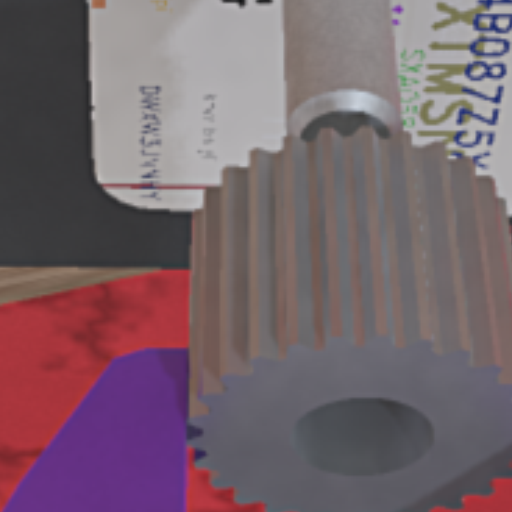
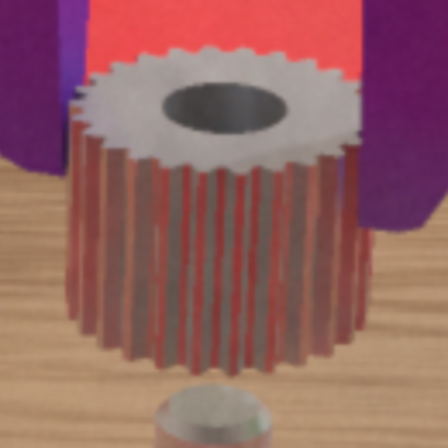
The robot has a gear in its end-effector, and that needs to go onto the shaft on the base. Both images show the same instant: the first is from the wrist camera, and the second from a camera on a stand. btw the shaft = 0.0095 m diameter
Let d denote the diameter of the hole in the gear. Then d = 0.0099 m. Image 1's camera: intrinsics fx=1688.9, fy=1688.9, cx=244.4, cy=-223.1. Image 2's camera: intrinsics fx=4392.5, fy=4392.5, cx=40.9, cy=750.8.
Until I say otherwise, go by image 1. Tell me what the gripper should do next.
It's lined up and straight, so guide it straight on.
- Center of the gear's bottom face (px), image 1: (349, 230)
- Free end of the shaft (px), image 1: (345, 140)
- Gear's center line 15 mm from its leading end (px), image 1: (360, 409)
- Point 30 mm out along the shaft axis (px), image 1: (367, 494)
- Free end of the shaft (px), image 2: (214, 405)
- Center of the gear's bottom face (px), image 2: (217, 306)
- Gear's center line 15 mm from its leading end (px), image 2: (223, 133)
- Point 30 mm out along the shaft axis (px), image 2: (228, 59)
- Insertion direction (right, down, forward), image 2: [-0.01, 0.85, 0.53]
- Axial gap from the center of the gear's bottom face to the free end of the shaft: 9 mm
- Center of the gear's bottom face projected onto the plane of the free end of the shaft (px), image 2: (213, 404)
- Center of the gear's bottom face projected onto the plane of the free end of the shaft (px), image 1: (344, 139)
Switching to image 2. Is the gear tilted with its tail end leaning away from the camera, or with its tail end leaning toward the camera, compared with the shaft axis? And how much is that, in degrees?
0°
